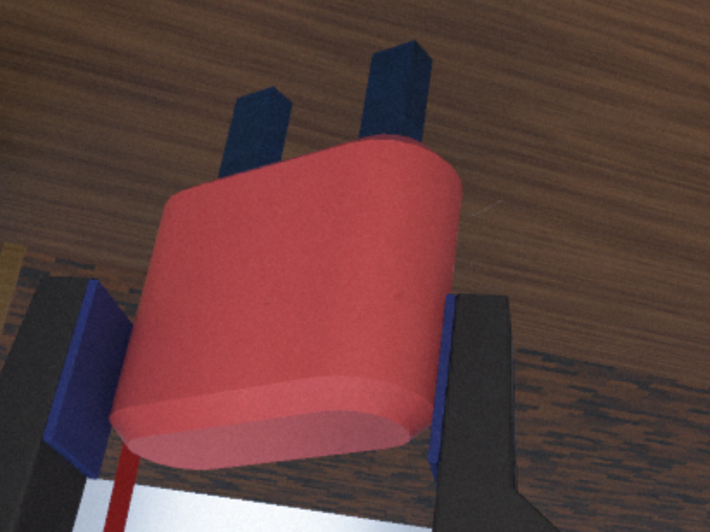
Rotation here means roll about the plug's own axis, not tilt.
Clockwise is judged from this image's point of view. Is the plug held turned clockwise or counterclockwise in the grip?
Counterclockwise

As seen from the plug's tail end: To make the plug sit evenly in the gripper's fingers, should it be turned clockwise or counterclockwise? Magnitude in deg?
Clockwise, 26 degrees
